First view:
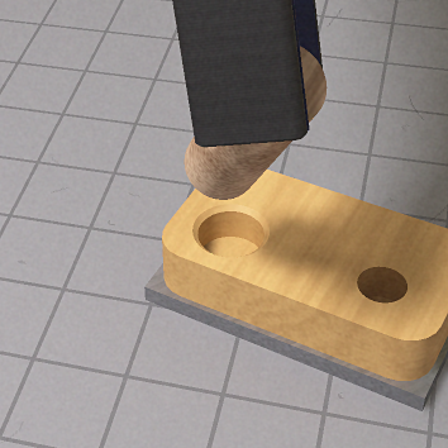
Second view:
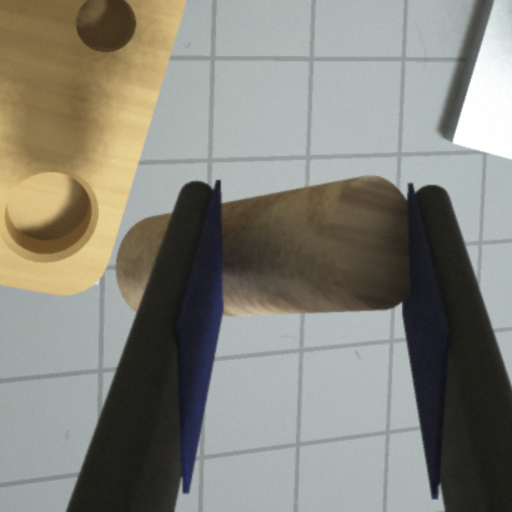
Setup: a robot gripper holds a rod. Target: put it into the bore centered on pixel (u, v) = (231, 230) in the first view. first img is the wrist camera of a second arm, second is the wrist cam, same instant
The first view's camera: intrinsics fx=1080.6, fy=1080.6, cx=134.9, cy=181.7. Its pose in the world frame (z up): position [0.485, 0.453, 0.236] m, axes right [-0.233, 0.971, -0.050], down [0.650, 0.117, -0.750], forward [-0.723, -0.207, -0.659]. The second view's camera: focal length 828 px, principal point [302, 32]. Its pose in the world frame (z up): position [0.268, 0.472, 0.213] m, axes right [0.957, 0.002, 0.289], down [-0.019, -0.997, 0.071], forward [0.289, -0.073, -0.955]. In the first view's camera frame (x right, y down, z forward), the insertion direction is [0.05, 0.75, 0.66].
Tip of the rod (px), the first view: [221, 163]
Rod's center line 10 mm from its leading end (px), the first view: [230, 151]
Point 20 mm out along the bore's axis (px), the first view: [231, 177]
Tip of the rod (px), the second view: [159, 266]
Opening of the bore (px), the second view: [48, 215]
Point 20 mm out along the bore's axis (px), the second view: [48, 243]
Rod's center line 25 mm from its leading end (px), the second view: [246, 256]
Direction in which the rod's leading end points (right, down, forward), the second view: [-0.69, 0.26, 0.68]
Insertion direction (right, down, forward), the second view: [-0.29, -0.07, 0.95]
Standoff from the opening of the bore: 41.2 mm
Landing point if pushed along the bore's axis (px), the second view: [137, 206]
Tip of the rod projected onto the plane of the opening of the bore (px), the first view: [220, 279]
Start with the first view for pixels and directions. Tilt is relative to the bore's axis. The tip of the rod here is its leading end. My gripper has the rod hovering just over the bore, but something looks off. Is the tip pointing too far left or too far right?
Too far left.
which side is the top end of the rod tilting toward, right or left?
right
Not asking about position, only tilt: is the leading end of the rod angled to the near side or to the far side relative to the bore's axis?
Far side
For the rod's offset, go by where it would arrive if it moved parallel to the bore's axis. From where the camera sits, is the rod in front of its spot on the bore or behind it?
in front
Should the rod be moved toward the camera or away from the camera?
away from the camera
